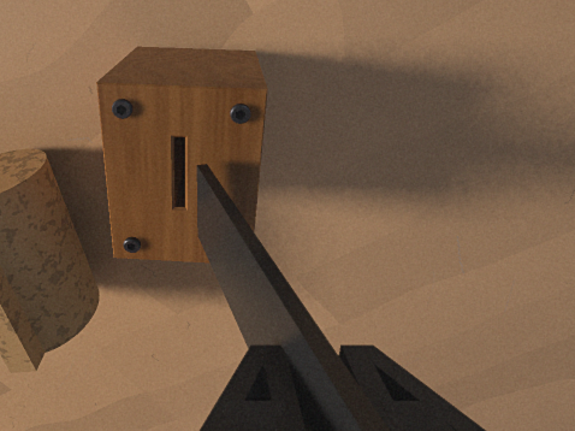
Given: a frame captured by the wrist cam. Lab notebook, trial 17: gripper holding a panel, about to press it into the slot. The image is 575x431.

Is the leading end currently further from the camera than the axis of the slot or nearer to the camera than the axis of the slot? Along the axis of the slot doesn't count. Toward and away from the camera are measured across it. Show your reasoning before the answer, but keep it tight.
Leading end at [201, 200], slot at [179, 174]
Gap along the axis ≈ 2.8 mm
Pushed straight in, it lands at [202, 193]
Its miss has a component of 15.0 px further from the camera
Scale that way ≈ 3.58 px/mm
Offset = 15.0 / 3.58 = 4.2 mm
Answer: further
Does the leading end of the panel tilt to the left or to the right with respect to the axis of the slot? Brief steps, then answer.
Leading end at [201, 200]
30 mm back along its center line: [253, 296]
If it were straight, that would be at [189, 310]
The difference has a component of 61.3 px to the right
At about 6.23 px/mm, that's 61.3 / 6.23 = 9.8 mm
Its tail end leans asin(9.8 / 30) = 19° that way, so its leading end points to the left
Answer: left
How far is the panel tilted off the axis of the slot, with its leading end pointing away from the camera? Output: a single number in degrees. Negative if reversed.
6
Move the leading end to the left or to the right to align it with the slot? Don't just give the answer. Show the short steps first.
Leading end at [201, 200], slot at [179, 174]
Gap along the axis ≈ 2.8 mm
Pushed straight in, it lands at [202, 193]
Its miss has a component of 26.0 px to the right
Scale that way ≈ 4.19 px/mm
Offset = 26.0 / 4.19 = 6.2 mm
Answer: left
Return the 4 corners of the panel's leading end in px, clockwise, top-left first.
[196, 164], [206, 163], [206, 233], [197, 235]
